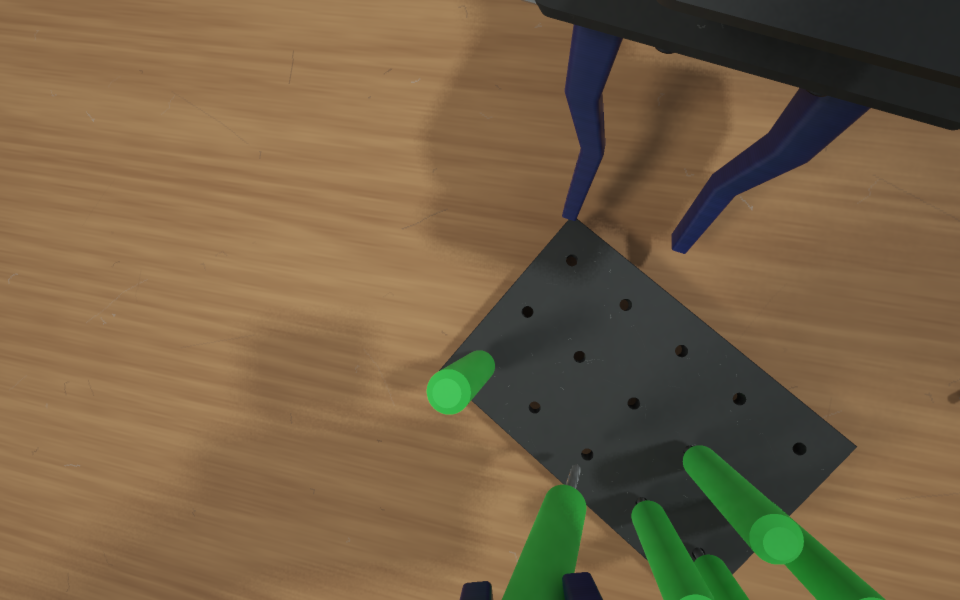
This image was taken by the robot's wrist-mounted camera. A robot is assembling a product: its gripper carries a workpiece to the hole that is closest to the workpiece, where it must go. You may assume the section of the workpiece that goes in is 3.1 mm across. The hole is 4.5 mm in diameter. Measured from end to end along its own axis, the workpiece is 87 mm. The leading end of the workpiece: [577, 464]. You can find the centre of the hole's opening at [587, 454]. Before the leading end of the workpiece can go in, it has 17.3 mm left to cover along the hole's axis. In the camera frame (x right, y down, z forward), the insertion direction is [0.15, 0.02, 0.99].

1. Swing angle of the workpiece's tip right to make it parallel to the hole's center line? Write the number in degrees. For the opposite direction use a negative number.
-9.1
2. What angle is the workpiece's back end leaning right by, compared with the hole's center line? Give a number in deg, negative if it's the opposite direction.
-9.1
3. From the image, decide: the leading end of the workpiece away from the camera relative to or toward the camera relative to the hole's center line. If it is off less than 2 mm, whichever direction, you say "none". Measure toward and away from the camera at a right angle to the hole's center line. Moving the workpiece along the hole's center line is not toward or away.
toward
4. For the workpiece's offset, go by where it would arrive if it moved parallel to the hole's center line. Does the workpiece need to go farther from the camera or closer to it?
Farther from the camera, by 2.7 mm.
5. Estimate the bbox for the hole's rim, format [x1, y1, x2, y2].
[581, 448, 593, 460]
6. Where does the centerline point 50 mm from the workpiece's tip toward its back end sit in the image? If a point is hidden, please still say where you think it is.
[555, 536]
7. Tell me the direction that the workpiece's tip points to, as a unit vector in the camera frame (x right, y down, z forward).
[0.30, 0.01, 0.95]
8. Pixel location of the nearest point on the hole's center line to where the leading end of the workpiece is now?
[591, 470]
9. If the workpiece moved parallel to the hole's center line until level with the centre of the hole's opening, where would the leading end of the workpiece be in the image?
[574, 449]
